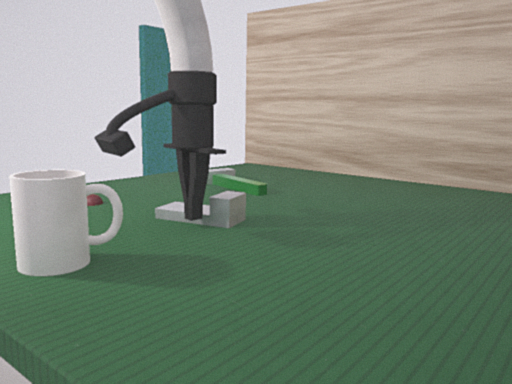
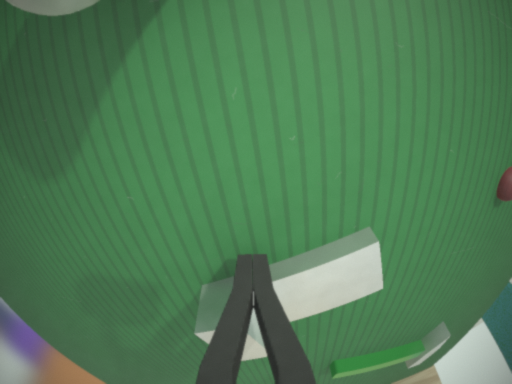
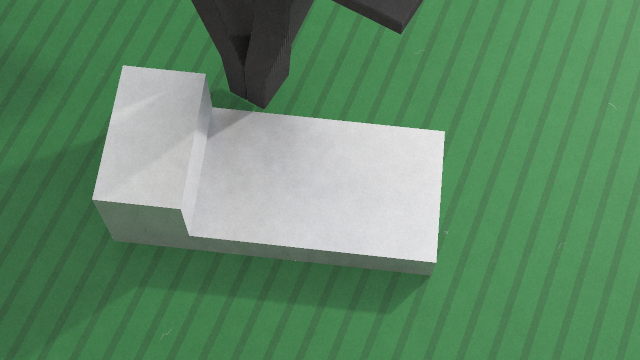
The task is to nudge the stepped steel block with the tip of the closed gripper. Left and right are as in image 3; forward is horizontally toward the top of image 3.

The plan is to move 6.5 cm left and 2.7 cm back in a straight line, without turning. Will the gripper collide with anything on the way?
Yes
